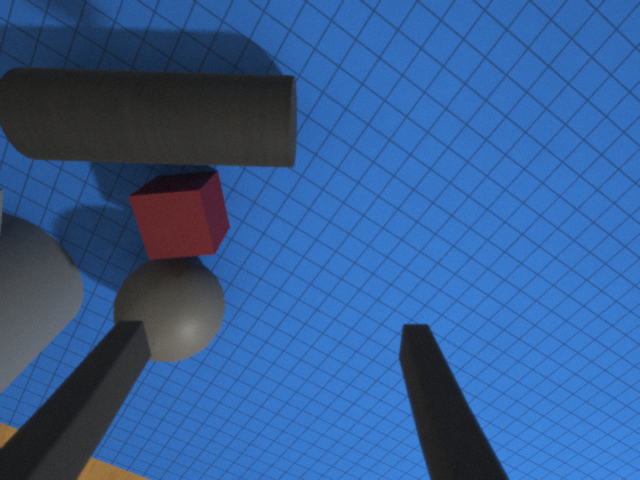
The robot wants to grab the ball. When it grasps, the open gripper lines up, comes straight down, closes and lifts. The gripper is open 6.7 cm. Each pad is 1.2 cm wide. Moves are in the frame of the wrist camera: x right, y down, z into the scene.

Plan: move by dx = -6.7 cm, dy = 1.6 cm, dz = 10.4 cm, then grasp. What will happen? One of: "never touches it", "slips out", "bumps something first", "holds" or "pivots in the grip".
holds
